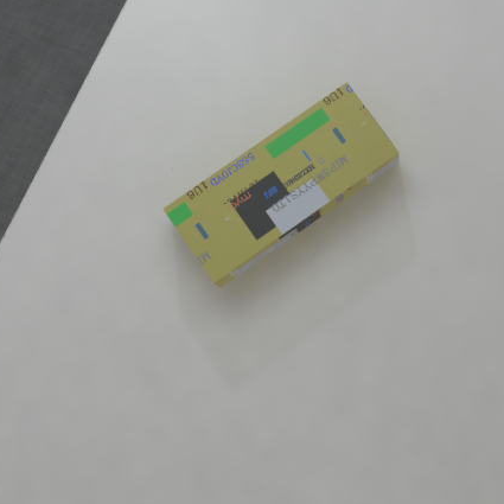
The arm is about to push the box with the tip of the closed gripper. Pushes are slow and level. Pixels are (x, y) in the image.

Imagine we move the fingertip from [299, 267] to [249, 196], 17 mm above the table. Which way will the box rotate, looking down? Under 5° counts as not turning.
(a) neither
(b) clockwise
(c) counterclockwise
b
